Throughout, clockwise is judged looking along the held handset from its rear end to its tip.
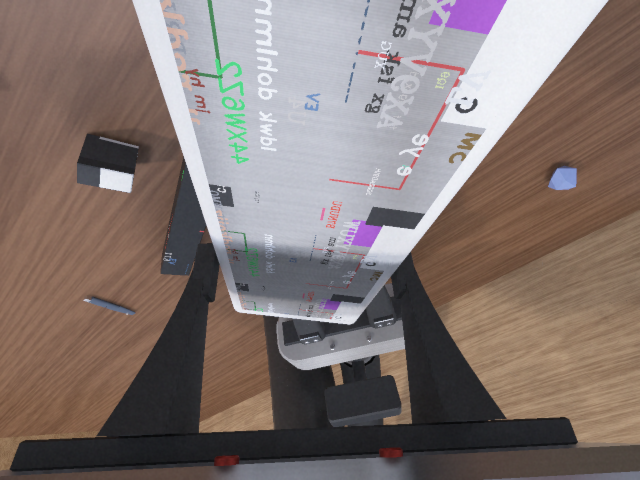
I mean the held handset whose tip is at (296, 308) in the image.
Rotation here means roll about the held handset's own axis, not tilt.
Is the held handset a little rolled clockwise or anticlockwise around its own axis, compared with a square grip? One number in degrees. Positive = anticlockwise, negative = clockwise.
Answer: -6
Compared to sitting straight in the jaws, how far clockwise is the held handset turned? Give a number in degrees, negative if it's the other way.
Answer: 6
